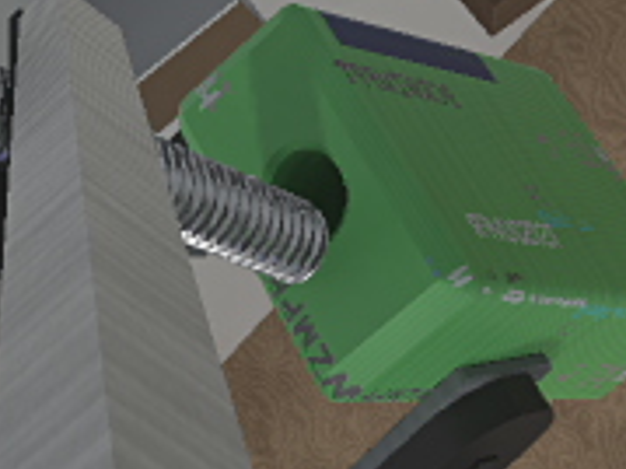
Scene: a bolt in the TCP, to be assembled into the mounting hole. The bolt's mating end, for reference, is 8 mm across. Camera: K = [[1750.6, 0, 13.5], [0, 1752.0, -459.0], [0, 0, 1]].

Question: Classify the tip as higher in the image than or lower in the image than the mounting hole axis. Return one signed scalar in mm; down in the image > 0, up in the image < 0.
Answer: 4.4
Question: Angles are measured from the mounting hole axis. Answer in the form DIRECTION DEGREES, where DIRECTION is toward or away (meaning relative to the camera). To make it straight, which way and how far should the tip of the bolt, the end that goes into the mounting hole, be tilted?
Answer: away 6
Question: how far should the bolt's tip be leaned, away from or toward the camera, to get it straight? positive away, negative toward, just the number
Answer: +6°
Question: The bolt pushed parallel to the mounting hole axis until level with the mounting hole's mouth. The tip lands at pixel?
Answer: (305, 243)
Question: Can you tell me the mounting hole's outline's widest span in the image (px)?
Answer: 95 px
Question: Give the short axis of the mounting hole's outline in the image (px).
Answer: 76 px
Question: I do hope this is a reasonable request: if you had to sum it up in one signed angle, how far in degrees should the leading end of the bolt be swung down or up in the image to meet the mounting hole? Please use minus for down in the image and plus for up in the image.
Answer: +10°
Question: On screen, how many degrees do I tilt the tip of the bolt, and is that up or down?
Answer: 10°, up
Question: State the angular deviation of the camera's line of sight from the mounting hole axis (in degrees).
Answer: 33°
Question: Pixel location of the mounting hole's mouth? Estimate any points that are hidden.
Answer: (303, 194)
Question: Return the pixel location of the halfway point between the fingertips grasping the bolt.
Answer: (13, 62)
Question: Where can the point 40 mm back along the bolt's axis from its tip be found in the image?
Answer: (8, 121)
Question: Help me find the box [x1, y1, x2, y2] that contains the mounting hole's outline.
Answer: [266, 147, 342, 242]
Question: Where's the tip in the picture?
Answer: (298, 242)
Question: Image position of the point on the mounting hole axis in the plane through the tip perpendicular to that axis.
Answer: (296, 193)
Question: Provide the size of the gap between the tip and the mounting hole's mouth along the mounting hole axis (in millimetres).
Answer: 1.3 mm
